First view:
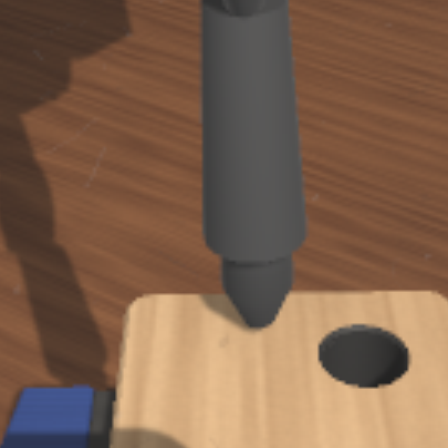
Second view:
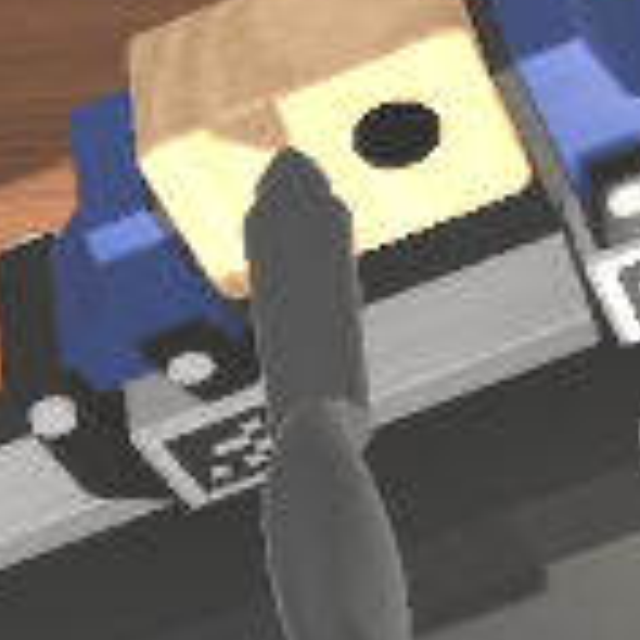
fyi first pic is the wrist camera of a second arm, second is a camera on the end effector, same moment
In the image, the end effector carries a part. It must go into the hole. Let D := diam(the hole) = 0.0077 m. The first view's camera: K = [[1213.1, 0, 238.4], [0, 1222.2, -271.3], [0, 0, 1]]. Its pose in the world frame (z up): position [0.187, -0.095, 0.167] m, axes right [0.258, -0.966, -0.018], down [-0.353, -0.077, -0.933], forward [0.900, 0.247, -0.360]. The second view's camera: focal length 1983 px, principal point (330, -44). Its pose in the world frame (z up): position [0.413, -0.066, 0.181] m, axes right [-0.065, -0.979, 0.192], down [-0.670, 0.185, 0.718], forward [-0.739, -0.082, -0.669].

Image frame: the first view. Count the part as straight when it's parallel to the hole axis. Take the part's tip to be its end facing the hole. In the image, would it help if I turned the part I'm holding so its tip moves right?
No

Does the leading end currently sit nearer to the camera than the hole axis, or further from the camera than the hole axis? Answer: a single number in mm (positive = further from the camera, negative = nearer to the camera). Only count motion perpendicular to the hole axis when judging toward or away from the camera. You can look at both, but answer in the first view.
3

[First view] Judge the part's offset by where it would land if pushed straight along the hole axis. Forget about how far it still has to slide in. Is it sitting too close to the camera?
No

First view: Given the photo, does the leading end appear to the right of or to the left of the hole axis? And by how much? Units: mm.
Left, 10 mm

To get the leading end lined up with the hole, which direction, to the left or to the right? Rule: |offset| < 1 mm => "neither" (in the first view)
Right

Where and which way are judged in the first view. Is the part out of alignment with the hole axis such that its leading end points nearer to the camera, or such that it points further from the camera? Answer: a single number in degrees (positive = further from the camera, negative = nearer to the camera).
-1
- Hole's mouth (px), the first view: (363, 355)
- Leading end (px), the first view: (259, 318)
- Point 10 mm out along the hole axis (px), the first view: (365, 254)
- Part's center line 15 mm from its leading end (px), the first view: (252, 168)
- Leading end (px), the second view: (289, 159)
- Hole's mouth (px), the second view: (397, 135)
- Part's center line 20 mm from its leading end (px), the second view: (308, 324)
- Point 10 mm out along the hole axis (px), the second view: (416, 211)
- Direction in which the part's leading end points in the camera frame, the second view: [-0.09, -0.59, 0.80]
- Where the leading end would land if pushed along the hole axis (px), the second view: (287, 148)
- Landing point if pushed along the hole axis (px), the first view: (259, 332)
